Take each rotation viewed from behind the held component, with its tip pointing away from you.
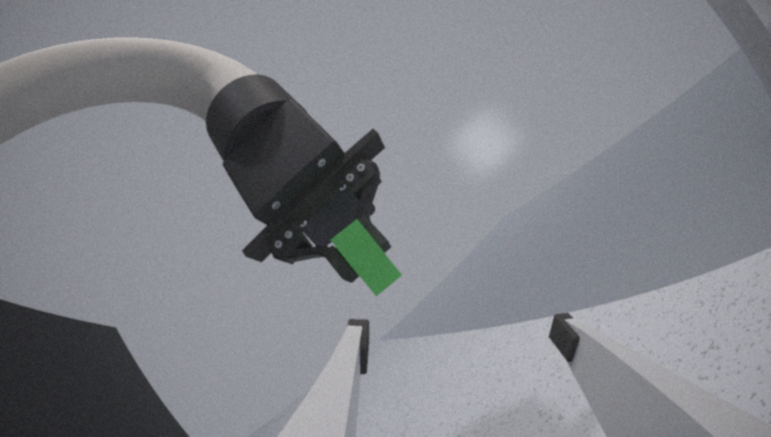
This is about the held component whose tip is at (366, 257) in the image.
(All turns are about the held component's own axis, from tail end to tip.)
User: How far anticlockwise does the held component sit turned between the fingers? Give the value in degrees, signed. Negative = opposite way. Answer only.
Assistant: +3.5
